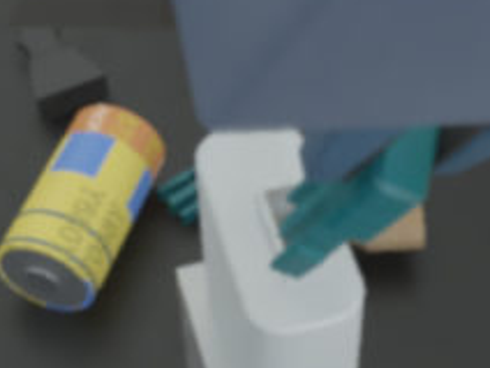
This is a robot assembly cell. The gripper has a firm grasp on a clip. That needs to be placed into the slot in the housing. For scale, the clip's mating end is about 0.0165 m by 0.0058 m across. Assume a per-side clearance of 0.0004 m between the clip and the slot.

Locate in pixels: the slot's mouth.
[292, 222]
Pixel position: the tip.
[293, 236]
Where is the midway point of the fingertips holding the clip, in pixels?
[379, 162]
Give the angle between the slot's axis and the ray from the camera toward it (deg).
37 degrees
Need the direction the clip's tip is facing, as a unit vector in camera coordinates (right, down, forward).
[-0.43, 0.40, 0.81]
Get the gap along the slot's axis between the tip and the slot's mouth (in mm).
5 mm
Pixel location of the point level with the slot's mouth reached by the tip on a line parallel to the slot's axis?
[293, 253]
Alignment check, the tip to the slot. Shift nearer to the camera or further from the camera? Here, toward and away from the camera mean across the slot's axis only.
further
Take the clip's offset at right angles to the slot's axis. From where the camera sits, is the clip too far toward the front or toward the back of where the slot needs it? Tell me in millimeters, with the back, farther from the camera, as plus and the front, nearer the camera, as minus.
-7 mm
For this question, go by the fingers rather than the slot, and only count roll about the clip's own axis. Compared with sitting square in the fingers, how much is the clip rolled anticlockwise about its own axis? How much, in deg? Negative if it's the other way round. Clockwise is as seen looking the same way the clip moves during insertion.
-27
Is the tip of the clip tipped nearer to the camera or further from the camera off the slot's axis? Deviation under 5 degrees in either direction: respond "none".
further
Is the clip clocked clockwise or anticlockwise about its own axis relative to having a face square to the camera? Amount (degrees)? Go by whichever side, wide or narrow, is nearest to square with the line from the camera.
anticlockwise, 32 degrees
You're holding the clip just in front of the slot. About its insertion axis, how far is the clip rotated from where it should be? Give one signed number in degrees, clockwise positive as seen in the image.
+27°
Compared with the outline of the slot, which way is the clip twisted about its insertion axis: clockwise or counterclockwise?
It's twisted clockwise.
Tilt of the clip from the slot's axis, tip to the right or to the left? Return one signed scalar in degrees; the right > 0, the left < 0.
-23
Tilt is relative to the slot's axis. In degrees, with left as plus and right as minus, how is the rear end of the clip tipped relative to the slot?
-23°
